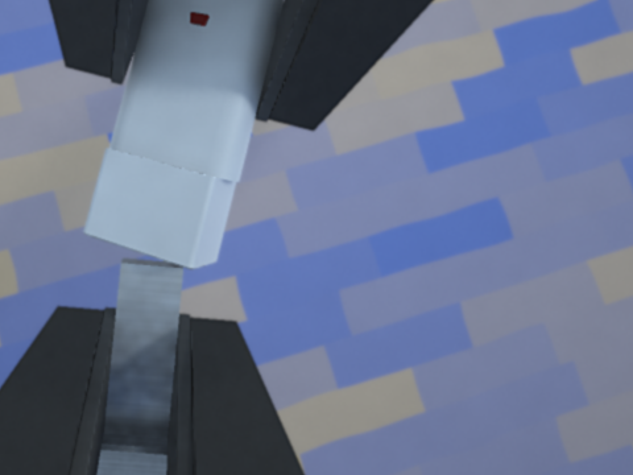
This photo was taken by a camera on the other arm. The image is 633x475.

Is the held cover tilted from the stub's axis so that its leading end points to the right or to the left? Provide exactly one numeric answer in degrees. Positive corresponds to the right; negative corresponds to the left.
-9
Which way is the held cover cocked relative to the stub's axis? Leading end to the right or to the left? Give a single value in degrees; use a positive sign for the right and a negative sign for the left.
-9
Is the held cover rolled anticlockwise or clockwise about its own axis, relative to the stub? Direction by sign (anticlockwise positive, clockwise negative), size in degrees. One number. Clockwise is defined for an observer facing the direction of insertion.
-22
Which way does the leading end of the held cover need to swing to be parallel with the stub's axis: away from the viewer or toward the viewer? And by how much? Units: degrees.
1° away
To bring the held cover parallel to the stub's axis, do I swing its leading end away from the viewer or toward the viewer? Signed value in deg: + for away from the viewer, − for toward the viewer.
1
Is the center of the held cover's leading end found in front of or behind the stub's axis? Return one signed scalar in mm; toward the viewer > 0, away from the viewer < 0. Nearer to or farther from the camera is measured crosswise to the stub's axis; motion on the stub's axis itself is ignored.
-0.6
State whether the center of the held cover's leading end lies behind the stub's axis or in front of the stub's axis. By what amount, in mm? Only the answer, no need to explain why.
0.6 mm behind
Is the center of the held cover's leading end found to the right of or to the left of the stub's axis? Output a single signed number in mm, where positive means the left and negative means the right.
0.5
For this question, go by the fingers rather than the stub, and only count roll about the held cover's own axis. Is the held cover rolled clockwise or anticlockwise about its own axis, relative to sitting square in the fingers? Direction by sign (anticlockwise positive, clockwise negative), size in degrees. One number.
-20
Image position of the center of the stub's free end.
(152, 262)
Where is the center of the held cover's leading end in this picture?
(151, 248)
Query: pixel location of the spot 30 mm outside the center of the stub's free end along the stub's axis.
(171, 73)
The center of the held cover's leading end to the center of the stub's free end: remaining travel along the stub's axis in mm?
2.1 mm
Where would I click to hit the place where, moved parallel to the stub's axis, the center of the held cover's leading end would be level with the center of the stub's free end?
(149, 261)
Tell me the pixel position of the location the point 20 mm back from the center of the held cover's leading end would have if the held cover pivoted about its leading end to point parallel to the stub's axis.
(163, 122)
